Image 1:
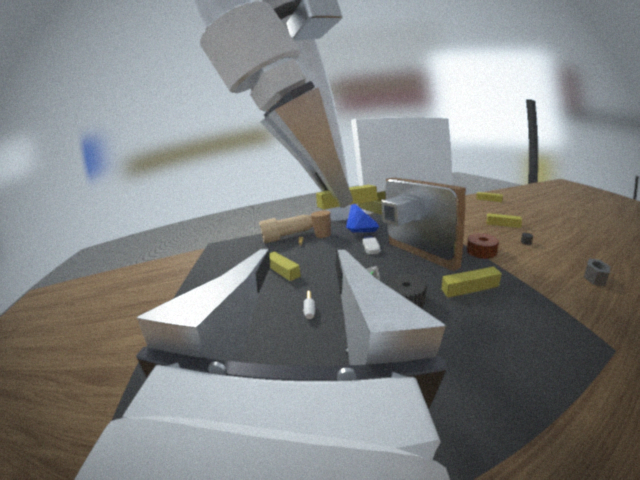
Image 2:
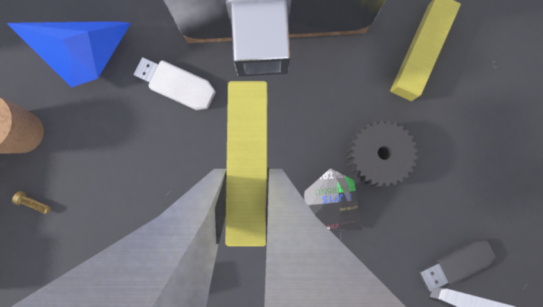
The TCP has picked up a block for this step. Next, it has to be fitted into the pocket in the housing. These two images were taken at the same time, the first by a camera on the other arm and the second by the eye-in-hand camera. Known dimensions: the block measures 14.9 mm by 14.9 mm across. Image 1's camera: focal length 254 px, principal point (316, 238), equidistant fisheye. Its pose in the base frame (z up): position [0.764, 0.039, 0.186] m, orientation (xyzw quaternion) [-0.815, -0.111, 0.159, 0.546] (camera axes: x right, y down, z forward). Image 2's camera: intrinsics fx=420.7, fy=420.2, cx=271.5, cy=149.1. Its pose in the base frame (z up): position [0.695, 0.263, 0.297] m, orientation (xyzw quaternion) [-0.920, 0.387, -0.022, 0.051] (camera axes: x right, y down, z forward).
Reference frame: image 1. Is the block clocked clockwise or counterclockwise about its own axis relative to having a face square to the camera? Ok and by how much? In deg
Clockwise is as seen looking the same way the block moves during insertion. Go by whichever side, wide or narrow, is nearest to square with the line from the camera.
Unclear from this view: somewhere between 36° clockwise and 8° clockwise. I'd look again from closer, or from another side.

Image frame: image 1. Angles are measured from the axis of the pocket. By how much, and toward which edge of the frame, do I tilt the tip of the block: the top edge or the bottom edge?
4° toward the top edge

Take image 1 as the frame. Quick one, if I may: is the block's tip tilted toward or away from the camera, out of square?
Toward

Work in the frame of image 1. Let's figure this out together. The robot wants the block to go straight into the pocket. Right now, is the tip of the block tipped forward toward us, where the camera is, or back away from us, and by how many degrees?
Forward toward us, 2 degrees.

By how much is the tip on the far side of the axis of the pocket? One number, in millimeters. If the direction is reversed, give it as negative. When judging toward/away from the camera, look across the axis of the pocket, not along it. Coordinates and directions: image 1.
-2.4

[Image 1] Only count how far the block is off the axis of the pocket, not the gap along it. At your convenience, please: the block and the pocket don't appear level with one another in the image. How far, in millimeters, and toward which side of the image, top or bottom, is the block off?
Toward the top, 26.5 mm

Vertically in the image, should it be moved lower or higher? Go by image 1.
Lower
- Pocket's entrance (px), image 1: (389, 213)
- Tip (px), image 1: (373, 192)
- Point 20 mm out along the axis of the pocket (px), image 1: (375, 217)
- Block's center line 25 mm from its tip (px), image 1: (353, 195)
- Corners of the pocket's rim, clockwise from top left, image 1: (383, 204), (394, 207), (394, 222), (384, 219)
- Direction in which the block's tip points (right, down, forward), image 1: [0.92, -0.22, 0.34]
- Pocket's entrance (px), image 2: (262, 67)
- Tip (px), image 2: (248, 86)
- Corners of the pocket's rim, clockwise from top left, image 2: (243, 63), (281, 61), (280, 72), (245, 74)
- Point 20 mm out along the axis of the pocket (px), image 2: (264, 109)
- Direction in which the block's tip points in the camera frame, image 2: [0.00, -0.99, 0.16]
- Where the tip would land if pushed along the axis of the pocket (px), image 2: (246, 49)
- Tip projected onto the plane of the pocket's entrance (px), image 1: (384, 189)

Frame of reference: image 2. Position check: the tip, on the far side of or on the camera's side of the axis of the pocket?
Camera's side

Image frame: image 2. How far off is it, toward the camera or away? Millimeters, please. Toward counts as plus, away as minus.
+25.8 mm

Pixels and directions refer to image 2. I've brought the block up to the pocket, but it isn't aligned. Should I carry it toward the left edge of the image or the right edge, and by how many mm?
The right edge, 6.5 mm

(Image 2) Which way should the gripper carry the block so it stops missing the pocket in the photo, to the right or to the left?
It should carry it to the right.
